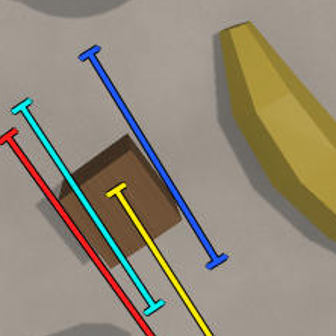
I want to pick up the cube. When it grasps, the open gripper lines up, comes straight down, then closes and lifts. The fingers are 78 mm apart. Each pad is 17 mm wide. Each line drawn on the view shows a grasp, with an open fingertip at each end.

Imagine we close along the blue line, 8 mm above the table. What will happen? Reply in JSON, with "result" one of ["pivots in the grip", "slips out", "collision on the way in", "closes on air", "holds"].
{"result": "holds"}
